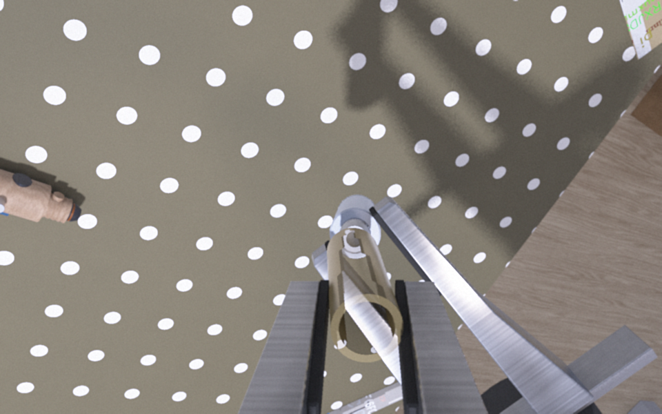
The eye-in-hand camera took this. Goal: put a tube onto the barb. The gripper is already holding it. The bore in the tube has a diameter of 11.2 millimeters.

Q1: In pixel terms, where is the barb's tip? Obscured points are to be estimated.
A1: (354, 239)

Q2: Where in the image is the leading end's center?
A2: (352, 252)

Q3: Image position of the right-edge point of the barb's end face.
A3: (367, 239)

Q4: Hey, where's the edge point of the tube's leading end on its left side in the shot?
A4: (326, 252)

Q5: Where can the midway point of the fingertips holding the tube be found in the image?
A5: (362, 291)

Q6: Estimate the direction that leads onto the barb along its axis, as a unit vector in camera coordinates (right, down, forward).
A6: [0.05, -0.09, 0.99]

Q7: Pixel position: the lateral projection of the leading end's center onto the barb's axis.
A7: (353, 252)

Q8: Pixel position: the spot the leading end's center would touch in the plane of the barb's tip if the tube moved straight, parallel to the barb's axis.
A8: (354, 239)

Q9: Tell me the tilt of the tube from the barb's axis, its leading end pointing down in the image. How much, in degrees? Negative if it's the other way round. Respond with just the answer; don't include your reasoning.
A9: -7

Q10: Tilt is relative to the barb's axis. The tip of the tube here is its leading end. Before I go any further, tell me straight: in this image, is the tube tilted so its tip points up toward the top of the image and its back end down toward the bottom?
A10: Yes

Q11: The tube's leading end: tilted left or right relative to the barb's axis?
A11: Left

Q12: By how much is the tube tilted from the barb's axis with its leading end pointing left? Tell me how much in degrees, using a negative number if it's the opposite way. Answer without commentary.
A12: +4
